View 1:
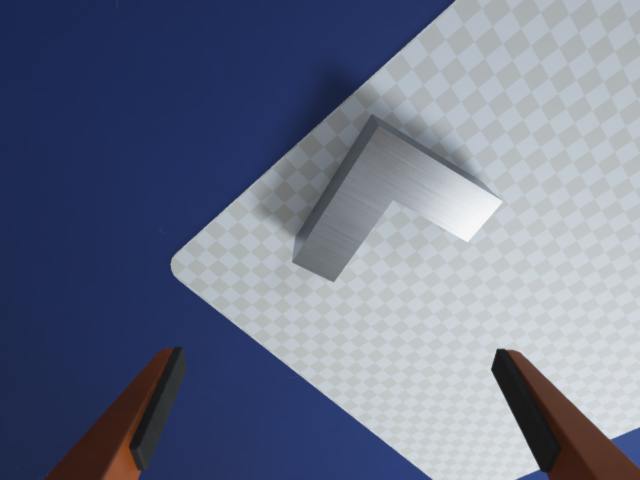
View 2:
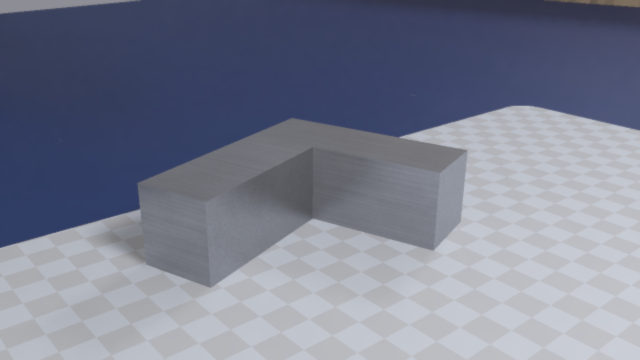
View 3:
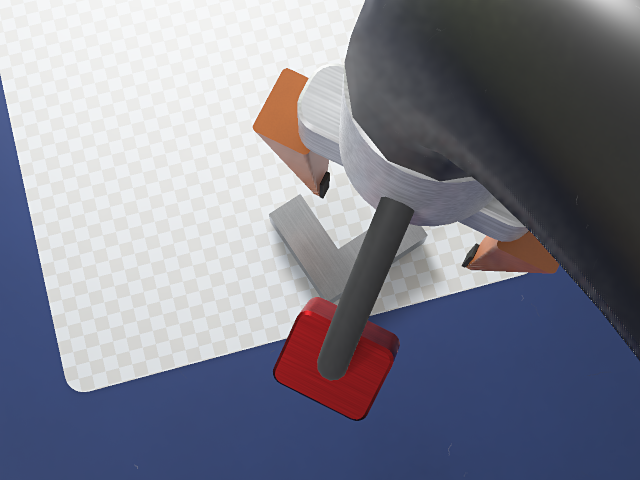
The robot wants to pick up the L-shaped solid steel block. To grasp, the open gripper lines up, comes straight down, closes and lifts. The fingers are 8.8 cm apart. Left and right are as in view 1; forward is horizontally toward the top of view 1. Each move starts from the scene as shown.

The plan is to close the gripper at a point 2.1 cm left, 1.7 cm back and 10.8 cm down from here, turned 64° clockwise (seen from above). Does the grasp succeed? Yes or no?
No

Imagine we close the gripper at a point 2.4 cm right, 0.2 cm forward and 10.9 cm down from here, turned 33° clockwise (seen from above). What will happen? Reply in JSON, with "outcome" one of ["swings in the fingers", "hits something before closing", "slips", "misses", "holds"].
{"outcome": "holds"}

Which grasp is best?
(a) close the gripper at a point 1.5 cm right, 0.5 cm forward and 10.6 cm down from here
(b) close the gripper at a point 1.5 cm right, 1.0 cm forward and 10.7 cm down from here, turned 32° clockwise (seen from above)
(b)

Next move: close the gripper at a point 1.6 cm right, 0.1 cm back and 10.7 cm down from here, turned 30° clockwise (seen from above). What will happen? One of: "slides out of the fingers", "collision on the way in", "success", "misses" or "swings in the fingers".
success

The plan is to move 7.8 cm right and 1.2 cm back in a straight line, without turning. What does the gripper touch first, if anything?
Nothing

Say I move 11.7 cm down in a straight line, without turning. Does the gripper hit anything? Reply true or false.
true

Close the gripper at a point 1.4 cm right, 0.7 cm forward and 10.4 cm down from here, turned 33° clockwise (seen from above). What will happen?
It's held firmly, and lifts cleanly.

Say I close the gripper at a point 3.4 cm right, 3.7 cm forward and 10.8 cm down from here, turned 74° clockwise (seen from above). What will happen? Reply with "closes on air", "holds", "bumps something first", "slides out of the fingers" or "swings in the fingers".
swings in the fingers

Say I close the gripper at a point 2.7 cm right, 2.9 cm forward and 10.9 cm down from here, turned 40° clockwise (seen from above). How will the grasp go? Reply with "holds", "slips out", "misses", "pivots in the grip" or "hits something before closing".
hits something before closing

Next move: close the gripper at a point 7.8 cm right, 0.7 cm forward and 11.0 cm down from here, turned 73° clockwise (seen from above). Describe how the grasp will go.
It slips out as the fingers close.
